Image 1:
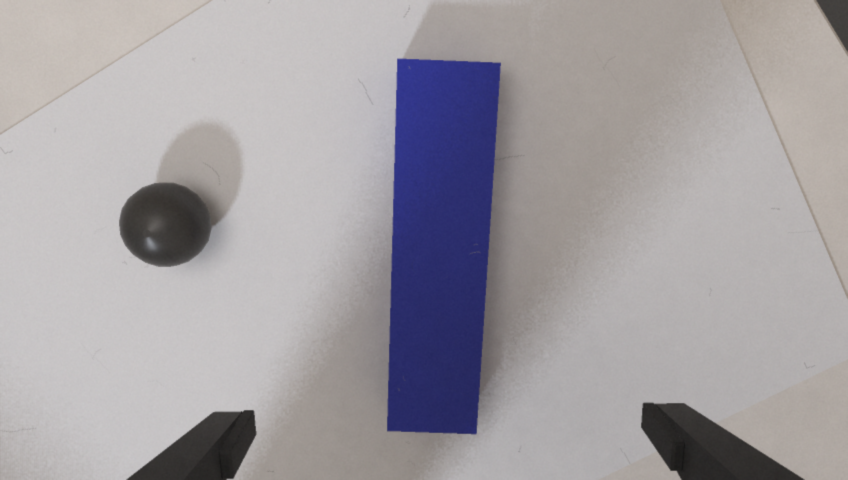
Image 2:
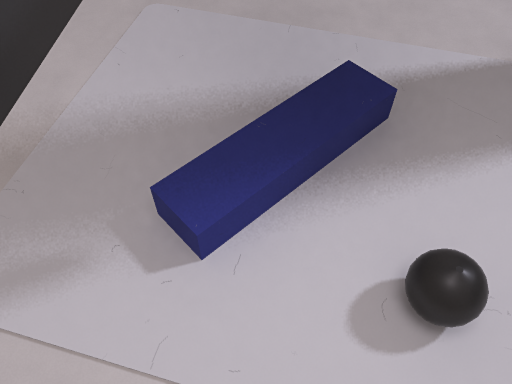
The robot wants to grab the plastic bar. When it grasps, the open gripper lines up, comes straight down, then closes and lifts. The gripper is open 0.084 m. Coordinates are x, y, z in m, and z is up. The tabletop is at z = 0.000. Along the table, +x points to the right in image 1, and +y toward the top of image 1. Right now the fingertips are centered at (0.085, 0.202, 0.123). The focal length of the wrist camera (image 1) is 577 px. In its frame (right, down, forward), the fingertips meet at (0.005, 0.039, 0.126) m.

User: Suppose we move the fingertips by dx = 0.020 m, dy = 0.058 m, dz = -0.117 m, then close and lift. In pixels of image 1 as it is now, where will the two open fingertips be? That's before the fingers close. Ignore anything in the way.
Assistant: (382, 132) and (595, 127)

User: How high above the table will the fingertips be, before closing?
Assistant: 0.006 m

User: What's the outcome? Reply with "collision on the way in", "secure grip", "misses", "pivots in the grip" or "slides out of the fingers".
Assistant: secure grip
